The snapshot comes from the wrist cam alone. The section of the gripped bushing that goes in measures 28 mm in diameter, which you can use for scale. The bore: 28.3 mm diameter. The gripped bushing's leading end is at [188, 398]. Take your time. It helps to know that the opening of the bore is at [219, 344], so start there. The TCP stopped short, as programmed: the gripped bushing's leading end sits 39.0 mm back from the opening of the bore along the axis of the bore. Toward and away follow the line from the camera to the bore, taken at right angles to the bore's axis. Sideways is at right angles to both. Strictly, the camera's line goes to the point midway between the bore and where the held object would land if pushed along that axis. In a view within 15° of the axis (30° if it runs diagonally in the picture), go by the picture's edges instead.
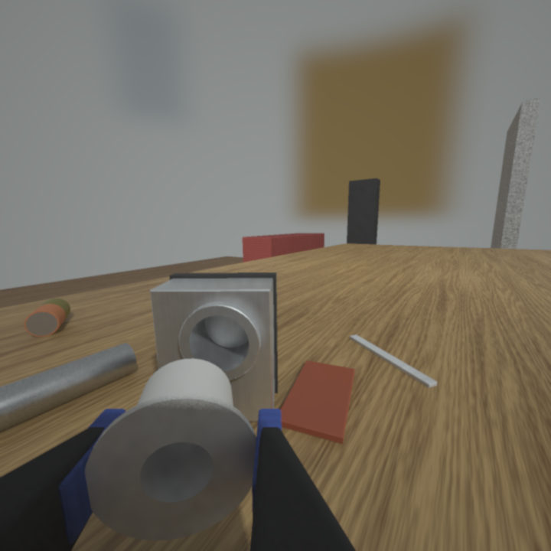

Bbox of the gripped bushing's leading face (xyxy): [141, 358, 231, 435]
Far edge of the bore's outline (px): [206, 368]
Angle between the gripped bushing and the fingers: 13.0 degrees
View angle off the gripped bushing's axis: 35.3 degrees
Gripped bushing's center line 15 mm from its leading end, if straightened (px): [168, 434]
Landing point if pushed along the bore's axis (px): [217, 344]
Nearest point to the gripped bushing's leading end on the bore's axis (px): [190, 397]
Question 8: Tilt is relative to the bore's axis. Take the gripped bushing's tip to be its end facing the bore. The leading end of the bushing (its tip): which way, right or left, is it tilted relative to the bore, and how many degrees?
Left, 13.1°
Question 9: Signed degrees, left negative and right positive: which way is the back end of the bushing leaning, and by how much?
+13.1°
